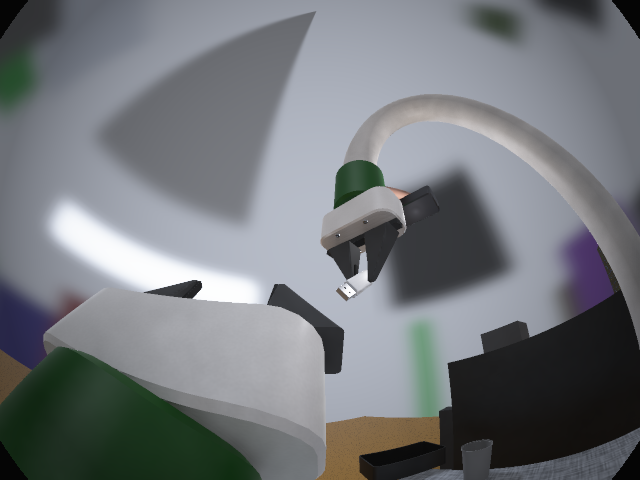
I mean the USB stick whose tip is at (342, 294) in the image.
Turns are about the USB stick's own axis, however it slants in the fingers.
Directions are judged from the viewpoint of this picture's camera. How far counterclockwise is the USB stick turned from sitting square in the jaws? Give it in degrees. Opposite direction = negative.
28
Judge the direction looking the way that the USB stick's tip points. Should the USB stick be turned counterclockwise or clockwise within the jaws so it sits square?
counterclockwise
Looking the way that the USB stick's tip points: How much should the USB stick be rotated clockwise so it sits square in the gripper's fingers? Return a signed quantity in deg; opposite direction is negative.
-28
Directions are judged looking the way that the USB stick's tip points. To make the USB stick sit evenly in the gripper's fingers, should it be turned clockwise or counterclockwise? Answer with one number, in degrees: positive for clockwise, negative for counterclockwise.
-28
